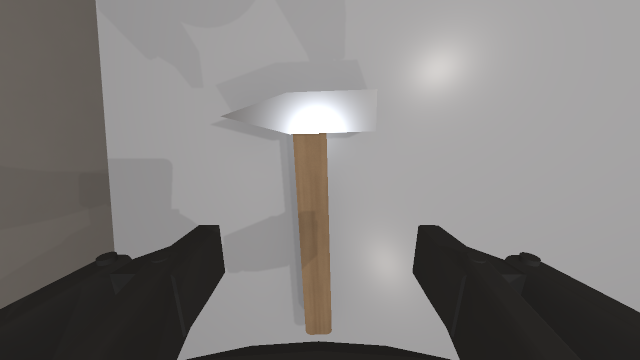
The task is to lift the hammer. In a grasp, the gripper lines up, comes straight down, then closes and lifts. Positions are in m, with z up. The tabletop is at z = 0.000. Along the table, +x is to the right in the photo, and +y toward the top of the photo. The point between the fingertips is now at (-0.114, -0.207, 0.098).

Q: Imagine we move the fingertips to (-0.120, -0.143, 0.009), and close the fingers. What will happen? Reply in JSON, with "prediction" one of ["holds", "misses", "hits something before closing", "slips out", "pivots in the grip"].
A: {"prediction": "hits something before closing"}

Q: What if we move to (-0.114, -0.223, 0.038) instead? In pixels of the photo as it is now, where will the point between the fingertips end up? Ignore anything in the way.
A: (319, 220)

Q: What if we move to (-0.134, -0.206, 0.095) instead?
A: (272, 244)
